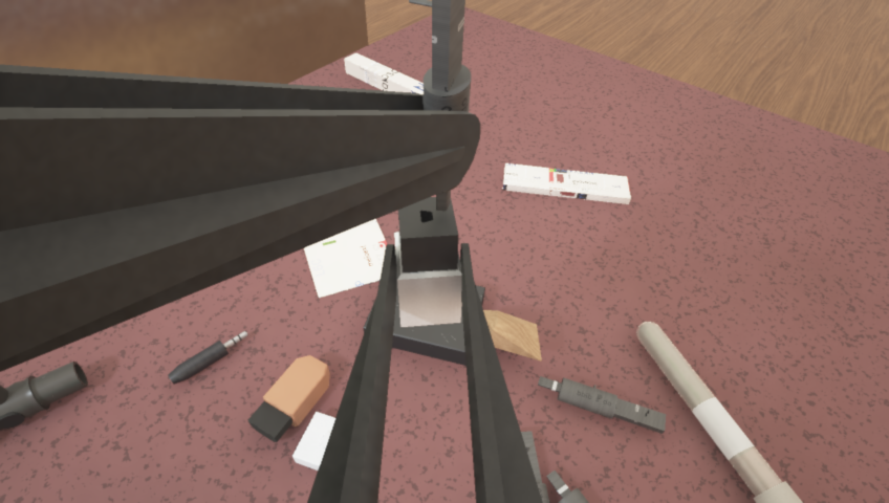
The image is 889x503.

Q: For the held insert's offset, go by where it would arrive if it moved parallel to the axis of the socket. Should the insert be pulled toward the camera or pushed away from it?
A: pulled
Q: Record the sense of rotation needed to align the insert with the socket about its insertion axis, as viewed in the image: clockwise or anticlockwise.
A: anticlockwise
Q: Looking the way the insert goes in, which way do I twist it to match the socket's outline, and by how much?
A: Counterclockwise, 26°
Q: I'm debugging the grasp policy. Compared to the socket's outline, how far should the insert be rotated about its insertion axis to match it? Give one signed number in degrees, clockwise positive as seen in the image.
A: -26°
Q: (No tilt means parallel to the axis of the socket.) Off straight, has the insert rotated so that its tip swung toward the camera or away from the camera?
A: Away from the camera
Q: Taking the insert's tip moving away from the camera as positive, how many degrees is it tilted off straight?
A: 11°
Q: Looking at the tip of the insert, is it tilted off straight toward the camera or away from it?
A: Away
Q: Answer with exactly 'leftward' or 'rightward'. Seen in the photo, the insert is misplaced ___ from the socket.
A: rightward
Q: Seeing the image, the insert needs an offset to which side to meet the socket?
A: The left
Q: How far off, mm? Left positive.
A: -4.8 mm
